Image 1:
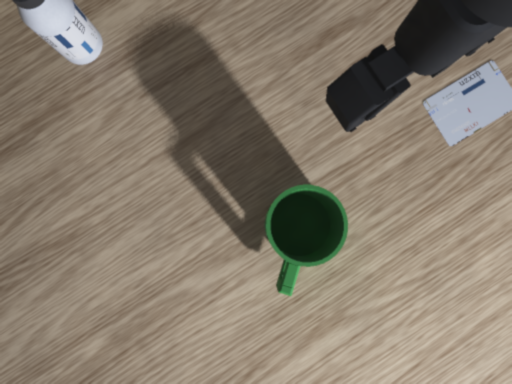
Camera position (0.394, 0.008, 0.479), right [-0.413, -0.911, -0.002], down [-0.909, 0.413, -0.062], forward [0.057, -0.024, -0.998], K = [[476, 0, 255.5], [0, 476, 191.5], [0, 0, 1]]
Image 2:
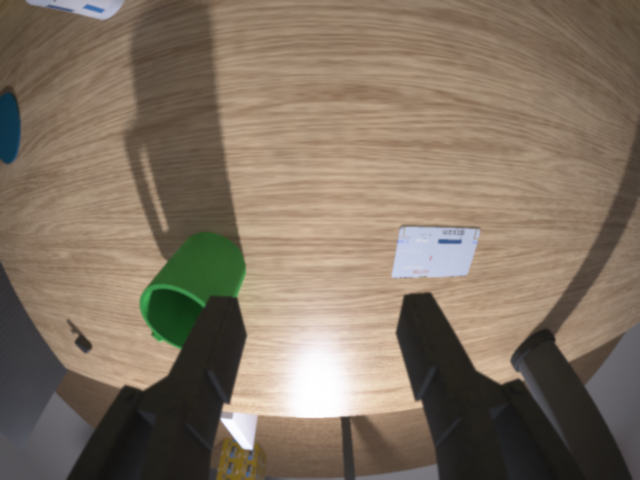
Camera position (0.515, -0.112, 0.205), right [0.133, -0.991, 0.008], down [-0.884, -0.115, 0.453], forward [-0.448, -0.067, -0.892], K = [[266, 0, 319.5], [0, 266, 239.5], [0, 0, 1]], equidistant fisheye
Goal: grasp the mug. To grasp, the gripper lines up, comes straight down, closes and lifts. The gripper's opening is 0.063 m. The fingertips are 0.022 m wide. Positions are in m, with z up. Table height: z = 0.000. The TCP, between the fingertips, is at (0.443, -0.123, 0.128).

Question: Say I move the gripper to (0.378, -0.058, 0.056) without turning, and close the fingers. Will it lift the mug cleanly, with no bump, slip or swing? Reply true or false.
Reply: true

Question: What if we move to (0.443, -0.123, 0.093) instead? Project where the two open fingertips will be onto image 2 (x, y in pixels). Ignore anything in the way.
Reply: (257, 269) and (381, 267)

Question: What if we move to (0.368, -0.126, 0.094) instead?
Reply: (263, 360) and (356, 360)
